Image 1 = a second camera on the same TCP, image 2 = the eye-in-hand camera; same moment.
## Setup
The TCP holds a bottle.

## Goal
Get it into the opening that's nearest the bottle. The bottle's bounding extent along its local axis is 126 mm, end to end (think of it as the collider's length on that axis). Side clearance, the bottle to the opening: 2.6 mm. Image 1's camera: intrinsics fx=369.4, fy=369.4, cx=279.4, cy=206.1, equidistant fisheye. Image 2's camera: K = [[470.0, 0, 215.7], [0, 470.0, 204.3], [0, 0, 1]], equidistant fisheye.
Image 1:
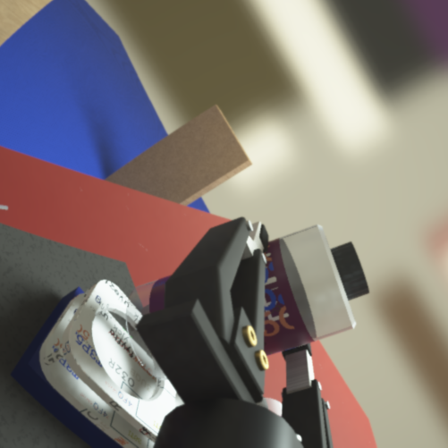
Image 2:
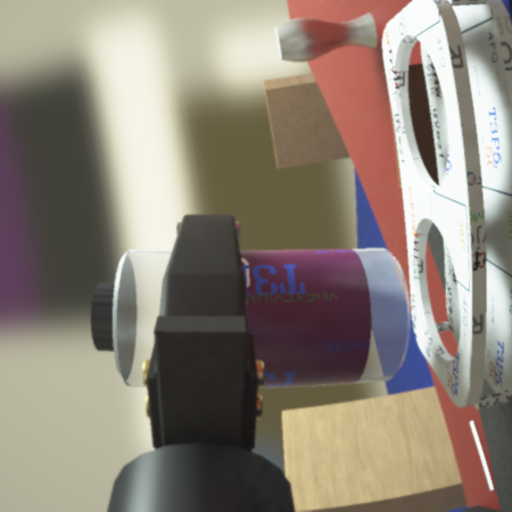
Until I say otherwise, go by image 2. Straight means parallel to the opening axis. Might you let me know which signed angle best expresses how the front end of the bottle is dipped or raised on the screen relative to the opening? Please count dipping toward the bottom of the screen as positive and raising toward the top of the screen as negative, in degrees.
+6°
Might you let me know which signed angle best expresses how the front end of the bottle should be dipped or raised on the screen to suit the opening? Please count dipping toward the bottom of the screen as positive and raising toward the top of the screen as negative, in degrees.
-6°
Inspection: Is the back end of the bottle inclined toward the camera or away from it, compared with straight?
The back end is inclined 10° toward the camera.
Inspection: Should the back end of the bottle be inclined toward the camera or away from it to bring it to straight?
The back end should be inclined 10° away from the camera.
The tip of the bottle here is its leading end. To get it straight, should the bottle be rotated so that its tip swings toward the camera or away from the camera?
Toward the camera
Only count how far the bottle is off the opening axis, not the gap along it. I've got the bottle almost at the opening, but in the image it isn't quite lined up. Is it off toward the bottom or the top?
bottom
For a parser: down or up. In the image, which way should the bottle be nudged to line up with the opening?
up
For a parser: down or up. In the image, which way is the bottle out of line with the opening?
down
